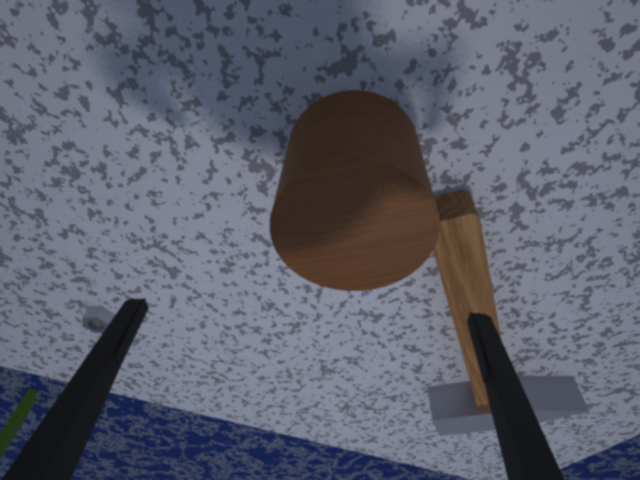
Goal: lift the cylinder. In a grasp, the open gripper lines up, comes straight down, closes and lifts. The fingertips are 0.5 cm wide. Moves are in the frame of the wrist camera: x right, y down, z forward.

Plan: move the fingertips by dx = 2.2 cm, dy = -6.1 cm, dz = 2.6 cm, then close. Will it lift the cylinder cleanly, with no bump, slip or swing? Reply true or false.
false

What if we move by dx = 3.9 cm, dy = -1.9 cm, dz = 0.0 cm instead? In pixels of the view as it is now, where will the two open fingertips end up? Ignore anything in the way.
(262, 246) and (586, 258)

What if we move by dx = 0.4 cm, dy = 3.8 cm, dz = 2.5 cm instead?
(182, 386) and (454, 401)

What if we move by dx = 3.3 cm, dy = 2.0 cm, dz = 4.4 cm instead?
(261, 331) and (506, 342)

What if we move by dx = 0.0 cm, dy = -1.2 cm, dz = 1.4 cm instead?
(163, 265) and (453, 277)

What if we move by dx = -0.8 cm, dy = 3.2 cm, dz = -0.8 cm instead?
(111, 403) and (451, 422)

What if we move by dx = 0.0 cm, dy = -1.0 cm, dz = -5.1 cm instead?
(47, 292) and (558, 313)

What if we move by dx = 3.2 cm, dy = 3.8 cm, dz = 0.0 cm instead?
(239, 413) and (563, 431)
